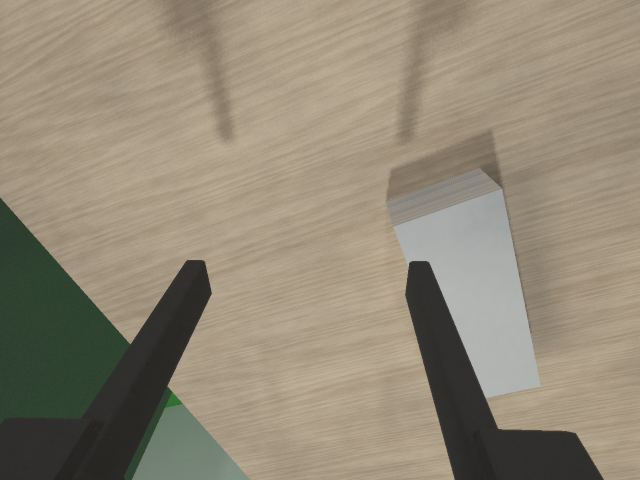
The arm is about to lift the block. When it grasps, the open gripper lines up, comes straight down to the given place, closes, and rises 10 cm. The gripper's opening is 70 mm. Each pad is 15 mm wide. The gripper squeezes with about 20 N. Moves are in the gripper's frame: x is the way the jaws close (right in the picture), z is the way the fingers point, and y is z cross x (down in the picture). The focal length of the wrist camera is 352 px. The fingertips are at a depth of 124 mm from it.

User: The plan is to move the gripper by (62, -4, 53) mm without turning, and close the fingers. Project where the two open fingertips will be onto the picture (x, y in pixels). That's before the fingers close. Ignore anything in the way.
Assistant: (371, 205) and (522, 204)

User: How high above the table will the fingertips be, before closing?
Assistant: 8 mm

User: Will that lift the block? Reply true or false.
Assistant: true
